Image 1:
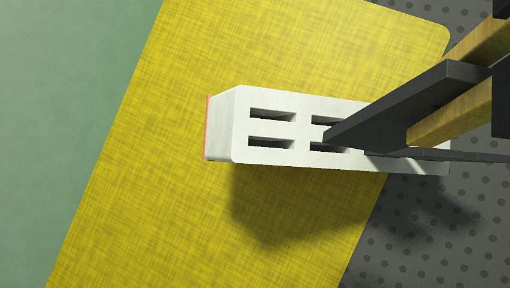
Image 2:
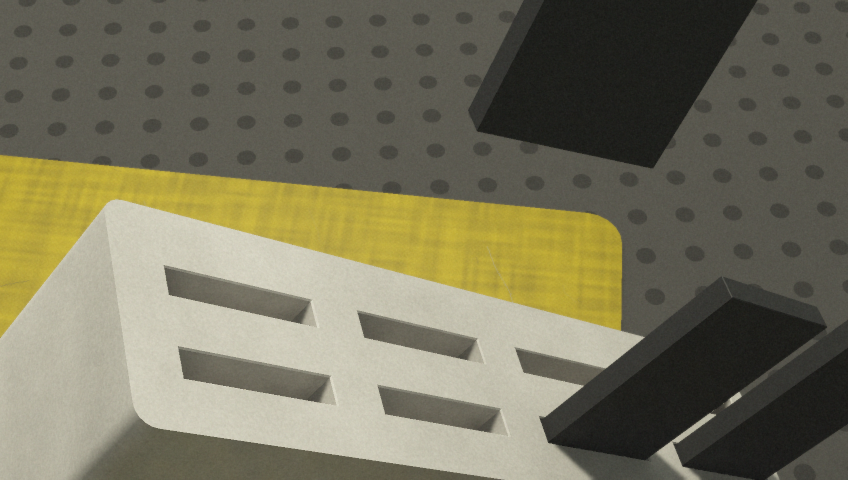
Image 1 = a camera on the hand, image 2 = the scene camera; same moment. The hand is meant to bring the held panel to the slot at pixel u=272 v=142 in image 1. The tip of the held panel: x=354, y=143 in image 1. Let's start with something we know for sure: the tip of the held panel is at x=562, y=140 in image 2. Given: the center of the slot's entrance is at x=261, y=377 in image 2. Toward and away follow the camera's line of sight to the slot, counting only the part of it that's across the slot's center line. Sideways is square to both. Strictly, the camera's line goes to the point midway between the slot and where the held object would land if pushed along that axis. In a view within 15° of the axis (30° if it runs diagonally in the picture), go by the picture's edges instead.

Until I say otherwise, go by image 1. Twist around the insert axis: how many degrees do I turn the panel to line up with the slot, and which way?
7.0°, counterclockwise

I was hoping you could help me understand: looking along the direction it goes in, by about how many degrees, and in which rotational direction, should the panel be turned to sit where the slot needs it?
7.0° counterclockwise

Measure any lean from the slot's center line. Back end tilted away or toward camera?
toward

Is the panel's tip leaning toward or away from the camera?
It's leaning away from the camera.

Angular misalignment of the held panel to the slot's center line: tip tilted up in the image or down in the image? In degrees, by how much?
Down, 10.3°

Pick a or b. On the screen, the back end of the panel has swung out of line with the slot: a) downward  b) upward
b

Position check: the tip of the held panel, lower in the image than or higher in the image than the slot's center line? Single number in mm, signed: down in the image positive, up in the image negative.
1

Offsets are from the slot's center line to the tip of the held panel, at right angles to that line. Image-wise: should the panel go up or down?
Up

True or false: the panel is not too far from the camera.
False

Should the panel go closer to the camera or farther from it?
Closer
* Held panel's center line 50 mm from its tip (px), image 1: x=410, y=119
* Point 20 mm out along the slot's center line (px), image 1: x=285, y=142
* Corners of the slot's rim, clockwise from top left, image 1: x=248, y=135, x=294, y=140, x=294, y=149, x=248, y=145
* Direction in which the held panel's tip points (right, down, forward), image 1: [-0.18, 0.19, 0.97]
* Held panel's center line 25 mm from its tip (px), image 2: x=632, y=15
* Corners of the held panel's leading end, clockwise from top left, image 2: x=467, y=111, x=641, y=149, x=652, y=169, x=476, y=132
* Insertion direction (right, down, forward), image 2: [-0.60, 0.59, 0.53]
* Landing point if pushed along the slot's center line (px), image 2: x=305, y=386
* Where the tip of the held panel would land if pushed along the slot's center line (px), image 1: x=285, y=144
